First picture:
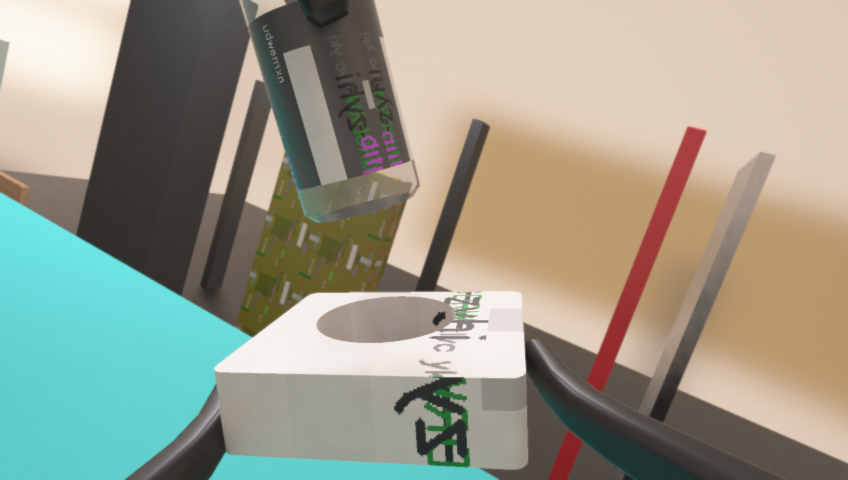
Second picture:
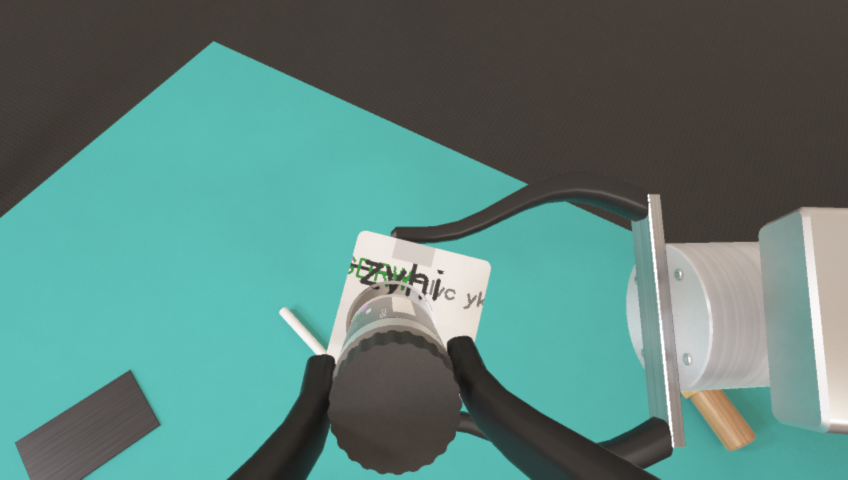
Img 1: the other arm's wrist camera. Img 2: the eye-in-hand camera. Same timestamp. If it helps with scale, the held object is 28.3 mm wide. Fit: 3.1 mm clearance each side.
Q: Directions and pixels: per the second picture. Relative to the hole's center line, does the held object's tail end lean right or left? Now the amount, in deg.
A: right, 1°
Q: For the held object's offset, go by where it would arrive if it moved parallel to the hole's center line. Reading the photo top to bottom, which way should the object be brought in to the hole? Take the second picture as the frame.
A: Toward the top
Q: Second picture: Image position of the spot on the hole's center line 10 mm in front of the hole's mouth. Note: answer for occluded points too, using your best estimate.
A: x=391, y=325
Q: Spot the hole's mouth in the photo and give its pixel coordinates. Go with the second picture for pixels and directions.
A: x=391, y=325
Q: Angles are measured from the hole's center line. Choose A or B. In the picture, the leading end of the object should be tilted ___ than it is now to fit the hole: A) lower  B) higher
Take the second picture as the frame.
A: A
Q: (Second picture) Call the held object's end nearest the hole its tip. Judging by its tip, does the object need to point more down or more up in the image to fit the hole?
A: down
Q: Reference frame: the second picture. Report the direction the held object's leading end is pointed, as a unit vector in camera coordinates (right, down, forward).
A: [-0.07, -0.03, 1.00]
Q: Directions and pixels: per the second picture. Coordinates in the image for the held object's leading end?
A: x=391, y=336
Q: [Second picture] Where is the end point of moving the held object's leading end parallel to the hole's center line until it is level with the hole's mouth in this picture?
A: x=391, y=333
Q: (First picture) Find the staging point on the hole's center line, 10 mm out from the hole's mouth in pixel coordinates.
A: x=383, y=277
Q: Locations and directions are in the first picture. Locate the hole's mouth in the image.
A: x=386, y=316
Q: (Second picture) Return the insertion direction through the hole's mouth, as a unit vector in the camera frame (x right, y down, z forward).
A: [-0.06, 0.16, 0.99]
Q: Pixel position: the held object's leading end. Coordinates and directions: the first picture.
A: x=365, y=207
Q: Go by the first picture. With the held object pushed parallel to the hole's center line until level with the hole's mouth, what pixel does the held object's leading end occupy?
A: x=373, y=317
